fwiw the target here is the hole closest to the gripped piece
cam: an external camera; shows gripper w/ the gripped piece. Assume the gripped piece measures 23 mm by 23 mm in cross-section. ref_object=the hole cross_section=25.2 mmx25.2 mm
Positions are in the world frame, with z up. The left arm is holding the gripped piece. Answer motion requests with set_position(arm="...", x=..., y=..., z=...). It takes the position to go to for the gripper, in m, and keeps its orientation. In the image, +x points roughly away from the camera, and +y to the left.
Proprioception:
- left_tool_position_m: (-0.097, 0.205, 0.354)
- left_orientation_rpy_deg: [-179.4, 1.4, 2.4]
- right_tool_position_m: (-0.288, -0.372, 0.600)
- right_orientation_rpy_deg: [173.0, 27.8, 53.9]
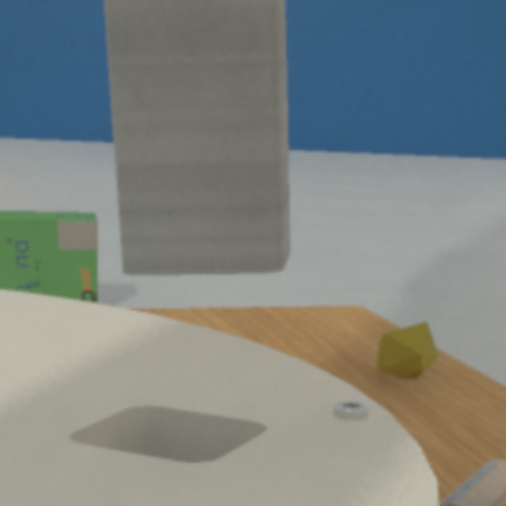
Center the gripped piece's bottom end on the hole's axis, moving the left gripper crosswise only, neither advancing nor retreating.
set_position(arm="left", x=-0.095, y=0.211, z=0.354)

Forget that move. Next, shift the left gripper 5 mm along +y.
set_position(arm="left", x=-0.097, y=0.210, z=0.354)
